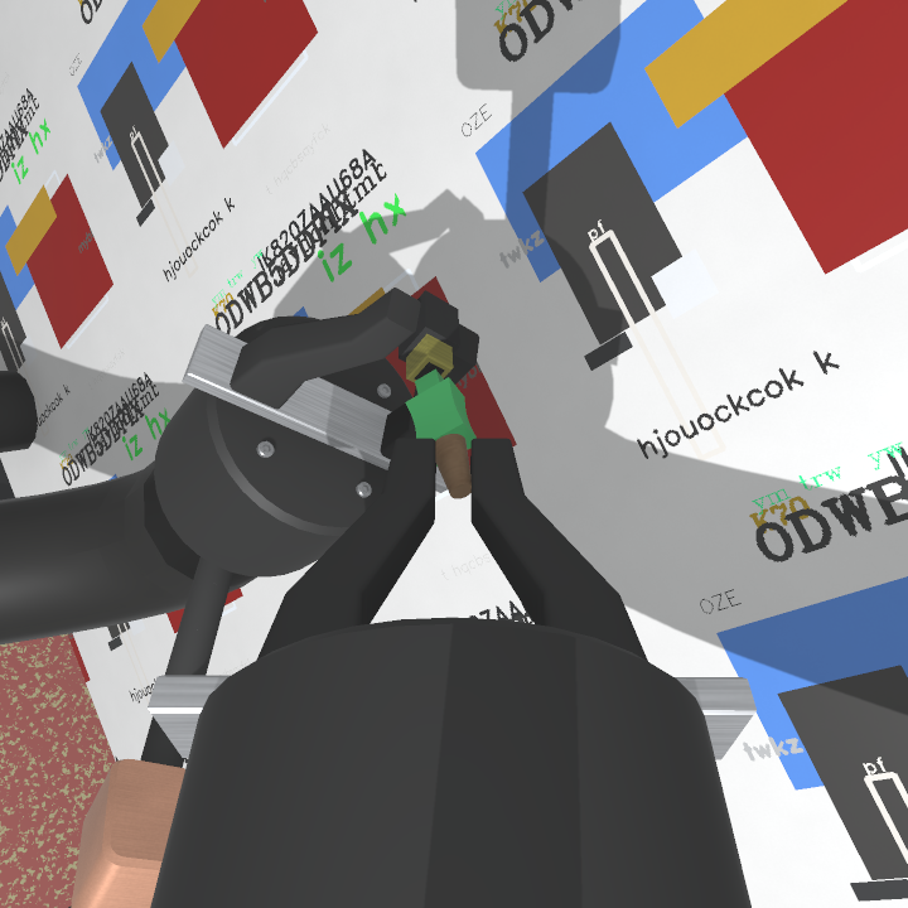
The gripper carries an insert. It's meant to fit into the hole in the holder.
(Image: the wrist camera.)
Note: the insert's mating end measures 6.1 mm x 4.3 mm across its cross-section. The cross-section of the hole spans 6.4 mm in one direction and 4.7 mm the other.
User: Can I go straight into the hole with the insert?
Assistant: Not yet. Tilt the insert's rear end 10° left and 3° away from the camera, pivoting on its tip. Roll it 25° counterclockwise, as seen from its rear end. Then guide it straight in.
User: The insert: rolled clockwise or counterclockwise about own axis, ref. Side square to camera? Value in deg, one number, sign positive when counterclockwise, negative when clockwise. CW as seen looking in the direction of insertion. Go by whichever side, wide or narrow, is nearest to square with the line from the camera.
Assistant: 18
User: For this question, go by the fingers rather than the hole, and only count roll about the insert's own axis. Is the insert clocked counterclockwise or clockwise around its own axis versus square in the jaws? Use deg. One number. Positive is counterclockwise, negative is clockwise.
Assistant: 30
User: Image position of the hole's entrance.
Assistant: (429, 374)
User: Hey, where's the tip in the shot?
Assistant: (429, 380)
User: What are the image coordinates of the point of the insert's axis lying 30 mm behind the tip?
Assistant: (454, 466)
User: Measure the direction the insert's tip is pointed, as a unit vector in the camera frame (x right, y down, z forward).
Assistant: [-0.20, -0.69, 0.69]
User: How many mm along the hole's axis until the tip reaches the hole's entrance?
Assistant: 2.1 mm
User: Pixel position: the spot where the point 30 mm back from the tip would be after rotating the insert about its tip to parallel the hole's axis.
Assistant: (431, 472)
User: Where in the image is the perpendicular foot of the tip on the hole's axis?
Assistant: (429, 380)
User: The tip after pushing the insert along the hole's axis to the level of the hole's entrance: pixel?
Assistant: (429, 374)
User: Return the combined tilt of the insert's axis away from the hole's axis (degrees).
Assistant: 10°
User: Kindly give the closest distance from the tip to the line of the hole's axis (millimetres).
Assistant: 0.0 mm
